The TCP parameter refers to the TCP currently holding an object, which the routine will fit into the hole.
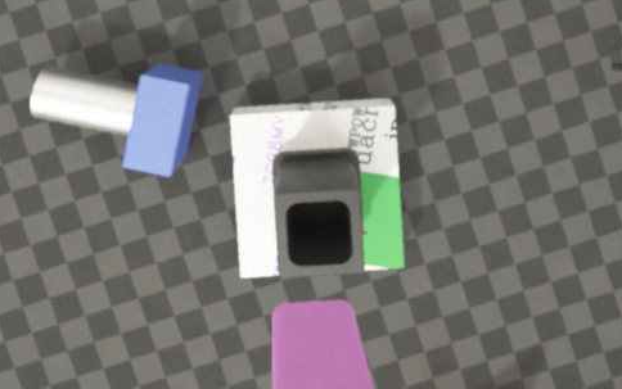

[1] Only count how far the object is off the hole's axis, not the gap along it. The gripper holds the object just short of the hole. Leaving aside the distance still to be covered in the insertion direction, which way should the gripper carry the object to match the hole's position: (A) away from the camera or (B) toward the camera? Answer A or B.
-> A
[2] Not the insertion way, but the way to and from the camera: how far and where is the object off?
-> 0.8 mm too close to the camera
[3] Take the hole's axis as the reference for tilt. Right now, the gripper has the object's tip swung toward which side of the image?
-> Left
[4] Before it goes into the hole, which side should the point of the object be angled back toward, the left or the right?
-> It should be angled back toward the right.
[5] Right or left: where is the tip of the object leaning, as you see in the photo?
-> left
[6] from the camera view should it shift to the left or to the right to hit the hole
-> to the right
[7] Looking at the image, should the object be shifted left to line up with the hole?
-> No
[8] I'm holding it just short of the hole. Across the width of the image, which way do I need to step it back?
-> To the right.
